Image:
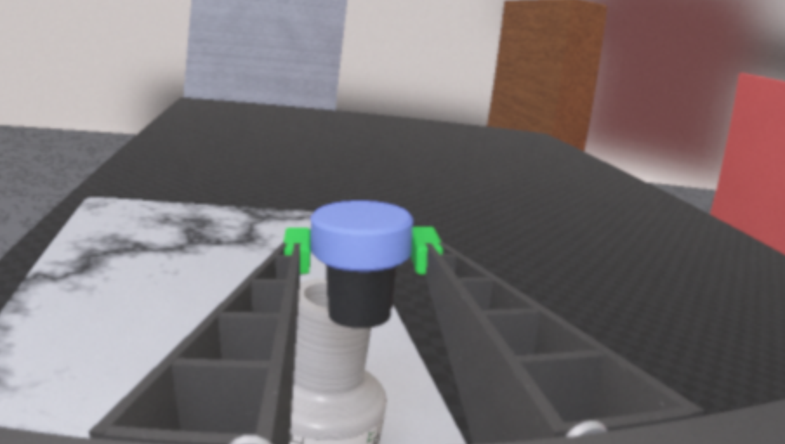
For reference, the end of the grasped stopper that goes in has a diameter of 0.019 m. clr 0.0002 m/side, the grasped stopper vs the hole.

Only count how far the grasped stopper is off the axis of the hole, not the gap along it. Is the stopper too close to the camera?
Yes.

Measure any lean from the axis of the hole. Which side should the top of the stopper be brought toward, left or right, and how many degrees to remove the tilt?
Right, 6.1°

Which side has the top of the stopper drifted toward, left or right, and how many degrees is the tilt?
Left, 6.1°

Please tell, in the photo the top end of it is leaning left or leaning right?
left

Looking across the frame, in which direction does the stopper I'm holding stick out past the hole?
To the right.

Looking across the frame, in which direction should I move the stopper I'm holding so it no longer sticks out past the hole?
To the left.

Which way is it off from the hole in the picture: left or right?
Right
